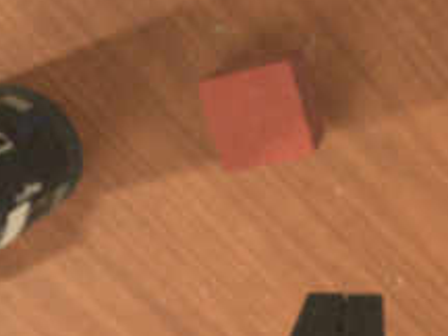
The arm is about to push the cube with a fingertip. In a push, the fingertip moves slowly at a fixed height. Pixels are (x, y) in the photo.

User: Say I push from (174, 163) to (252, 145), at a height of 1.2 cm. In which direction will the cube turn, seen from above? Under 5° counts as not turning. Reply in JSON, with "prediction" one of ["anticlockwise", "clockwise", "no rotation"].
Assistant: {"prediction": "anticlockwise"}
